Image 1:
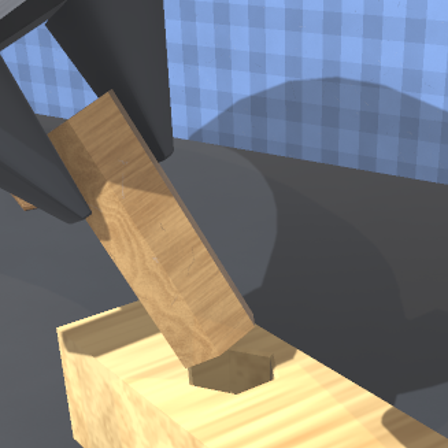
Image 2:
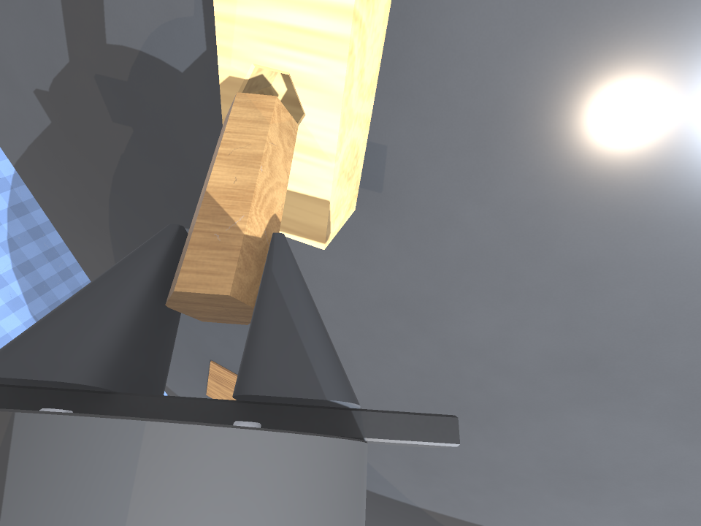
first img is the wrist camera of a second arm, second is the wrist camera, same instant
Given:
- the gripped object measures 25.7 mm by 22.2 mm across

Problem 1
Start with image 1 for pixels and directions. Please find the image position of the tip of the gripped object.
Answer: [219, 341]
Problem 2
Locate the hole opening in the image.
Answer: [232, 368]
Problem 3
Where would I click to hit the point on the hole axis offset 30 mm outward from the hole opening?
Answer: [227, 268]
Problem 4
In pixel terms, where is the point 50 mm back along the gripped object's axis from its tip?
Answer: [118, 184]
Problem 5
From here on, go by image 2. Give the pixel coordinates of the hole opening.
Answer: [270, 105]
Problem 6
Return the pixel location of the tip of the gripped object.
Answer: [262, 121]
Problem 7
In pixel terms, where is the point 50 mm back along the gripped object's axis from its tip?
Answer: [231, 243]
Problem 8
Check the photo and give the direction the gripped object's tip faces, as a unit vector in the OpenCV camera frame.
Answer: [0.06, -0.88, 0.48]
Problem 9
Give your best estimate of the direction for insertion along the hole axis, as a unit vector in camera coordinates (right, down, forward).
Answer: [0.34, -0.54, 0.77]
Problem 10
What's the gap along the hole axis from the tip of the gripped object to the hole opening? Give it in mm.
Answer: 7.6 mm
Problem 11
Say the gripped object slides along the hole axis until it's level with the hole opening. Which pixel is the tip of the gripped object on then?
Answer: [273, 116]
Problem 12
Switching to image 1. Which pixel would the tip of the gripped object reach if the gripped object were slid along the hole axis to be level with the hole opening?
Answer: [220, 365]
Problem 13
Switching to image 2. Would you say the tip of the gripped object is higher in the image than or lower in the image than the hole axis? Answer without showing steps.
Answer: Lower
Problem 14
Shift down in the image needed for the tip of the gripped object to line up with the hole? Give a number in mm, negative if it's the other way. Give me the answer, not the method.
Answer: -3.8
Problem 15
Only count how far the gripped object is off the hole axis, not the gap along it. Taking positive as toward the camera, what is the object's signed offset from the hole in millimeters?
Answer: -0.9 mm
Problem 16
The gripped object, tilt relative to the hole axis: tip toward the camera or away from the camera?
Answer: Away
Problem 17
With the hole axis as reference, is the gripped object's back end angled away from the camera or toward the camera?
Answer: Toward
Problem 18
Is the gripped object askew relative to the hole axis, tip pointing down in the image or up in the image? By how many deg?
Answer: Up, 31 degrees
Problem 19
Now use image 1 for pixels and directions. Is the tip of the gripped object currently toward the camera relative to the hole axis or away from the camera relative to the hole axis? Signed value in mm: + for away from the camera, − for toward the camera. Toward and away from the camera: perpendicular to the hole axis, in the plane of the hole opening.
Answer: 2.4
